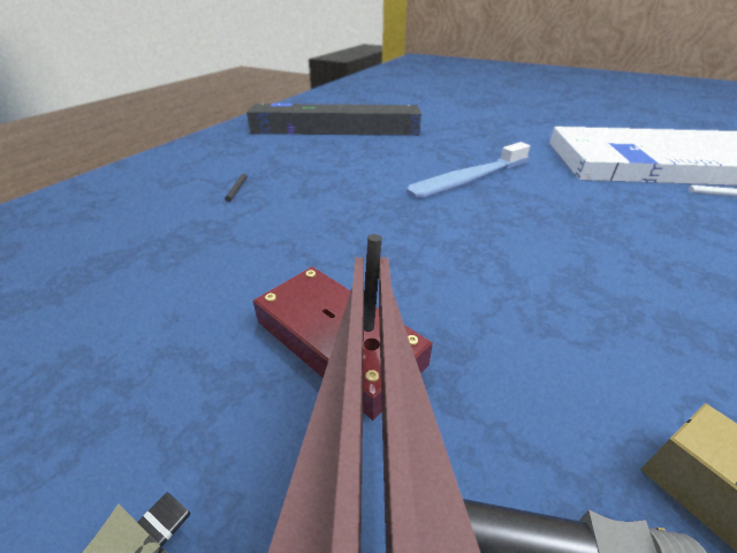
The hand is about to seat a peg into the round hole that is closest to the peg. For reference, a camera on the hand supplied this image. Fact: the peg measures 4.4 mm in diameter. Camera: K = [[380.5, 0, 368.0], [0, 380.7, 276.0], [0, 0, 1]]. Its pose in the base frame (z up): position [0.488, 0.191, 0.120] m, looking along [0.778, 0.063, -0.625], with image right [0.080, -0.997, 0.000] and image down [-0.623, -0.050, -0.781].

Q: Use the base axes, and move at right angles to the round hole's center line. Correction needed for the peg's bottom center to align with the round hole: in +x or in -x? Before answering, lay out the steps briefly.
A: Move right ≈ 1.4 mm, along [0.07, -1.00, 0.00]
Move away from the camera ≈ -1.4 mm, along [1.00, 0.07, 0.00]
x: 1.4 × 0.07 + -1.4 × 1.0 = -1.3 mm
Answer: -x
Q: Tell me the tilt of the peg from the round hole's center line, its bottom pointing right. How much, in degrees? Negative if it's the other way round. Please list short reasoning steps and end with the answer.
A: Bottom at (368, 327)
30 mm back along its center line: (373, 255)
If it were straight, that would be at (367, 259)
The difference has a component of 5.5 px right
At about 3.22 px/mm, that's 5.5 / 3.22 = 1.7 mm
Its tail end leans asin(1.7 / 30) = 3° that way, so its bottom points left
Answer: -3
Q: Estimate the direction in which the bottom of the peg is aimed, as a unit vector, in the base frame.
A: [-0.07, 0.05, -1.00]
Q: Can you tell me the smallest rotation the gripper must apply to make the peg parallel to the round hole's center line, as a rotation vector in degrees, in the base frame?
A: [-3, -4, 0]
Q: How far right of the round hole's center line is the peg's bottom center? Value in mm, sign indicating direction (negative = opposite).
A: -1.4
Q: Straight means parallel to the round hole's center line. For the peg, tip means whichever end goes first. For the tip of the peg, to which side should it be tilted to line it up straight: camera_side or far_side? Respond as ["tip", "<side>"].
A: ["tip", "far_side"]
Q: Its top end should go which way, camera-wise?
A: Toward the camera.
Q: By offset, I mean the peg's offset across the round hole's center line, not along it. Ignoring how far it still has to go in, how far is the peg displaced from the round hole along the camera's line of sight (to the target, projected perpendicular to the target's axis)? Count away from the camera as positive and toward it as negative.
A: +1.4 mm
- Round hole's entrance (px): (371, 344)
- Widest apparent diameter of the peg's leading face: 12 px
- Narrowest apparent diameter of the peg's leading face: 8 px
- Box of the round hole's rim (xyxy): [363, 338, 379, 350]
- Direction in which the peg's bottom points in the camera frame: [-0.06, 0.82, 0.57]
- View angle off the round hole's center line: 41°
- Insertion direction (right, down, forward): [0.00, 0.78, 0.62]
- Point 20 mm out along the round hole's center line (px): (372, 304)
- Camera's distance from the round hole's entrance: 14.2 cm
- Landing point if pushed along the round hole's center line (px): (368, 341)
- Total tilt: 5°
